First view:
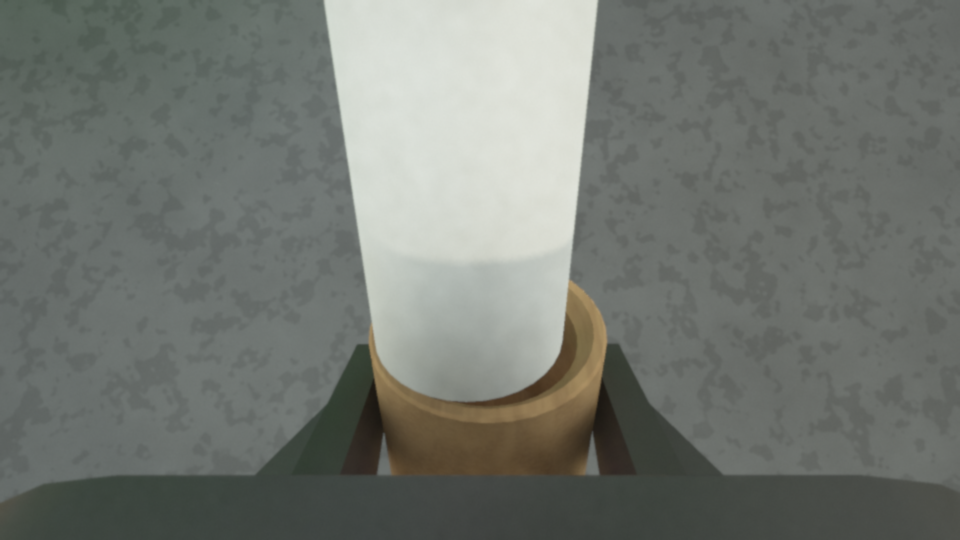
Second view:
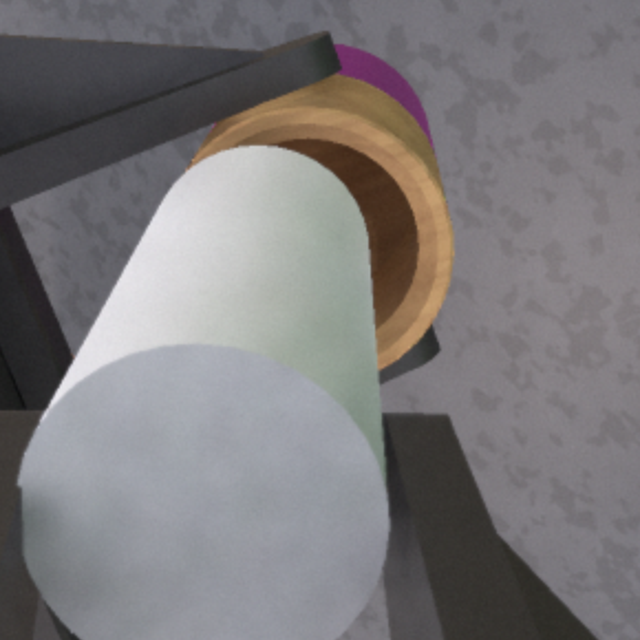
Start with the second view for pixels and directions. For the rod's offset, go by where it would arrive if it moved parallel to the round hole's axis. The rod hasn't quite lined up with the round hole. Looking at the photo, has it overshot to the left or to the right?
It has overshot to the left.
